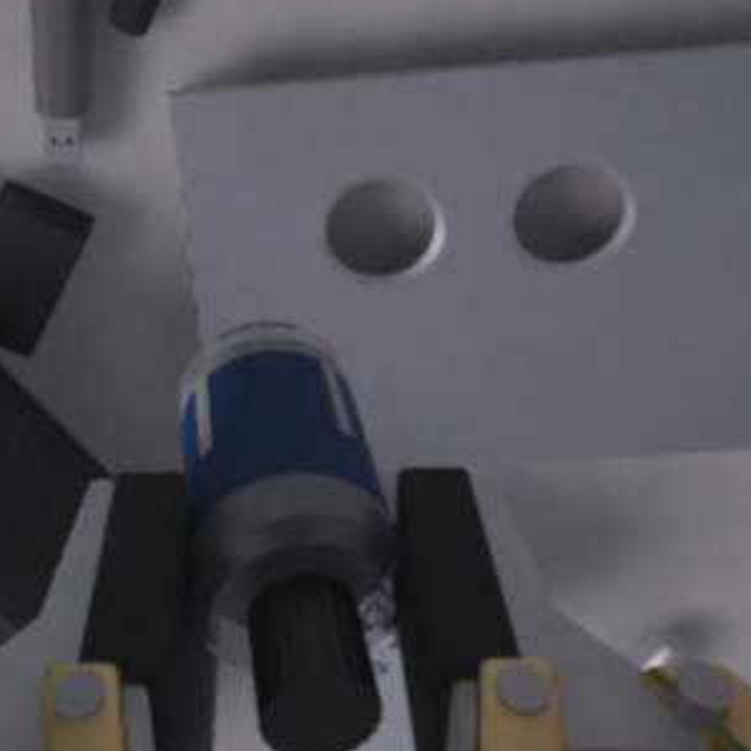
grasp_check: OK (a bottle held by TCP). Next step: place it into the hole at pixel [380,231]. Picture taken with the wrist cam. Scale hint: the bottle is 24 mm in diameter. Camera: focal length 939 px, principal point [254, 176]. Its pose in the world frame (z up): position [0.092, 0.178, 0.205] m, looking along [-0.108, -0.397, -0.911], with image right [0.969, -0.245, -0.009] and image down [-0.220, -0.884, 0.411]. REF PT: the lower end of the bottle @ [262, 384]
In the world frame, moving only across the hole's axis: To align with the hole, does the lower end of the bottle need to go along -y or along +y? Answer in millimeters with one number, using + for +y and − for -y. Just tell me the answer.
-21.8
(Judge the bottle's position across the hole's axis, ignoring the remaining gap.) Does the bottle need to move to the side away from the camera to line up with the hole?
Yes
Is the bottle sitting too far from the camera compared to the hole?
No
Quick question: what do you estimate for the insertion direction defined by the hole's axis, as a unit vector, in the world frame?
[0.00, 0.00, -1.00]
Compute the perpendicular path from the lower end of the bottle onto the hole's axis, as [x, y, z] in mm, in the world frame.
[22.2, -21.8, 0.0]
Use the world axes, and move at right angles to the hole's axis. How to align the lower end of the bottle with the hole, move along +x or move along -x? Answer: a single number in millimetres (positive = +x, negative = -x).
22.2
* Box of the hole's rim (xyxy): [325, 181, 435, 279]
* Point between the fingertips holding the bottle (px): [292, 539]
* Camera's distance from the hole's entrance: 21.5 cm
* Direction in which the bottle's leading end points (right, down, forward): [-0.10, -0.41, 0.91]
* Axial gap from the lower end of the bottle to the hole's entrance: 77.8 mm
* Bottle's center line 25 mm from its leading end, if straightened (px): [262, 511]
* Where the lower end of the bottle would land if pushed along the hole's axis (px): [262, 167]
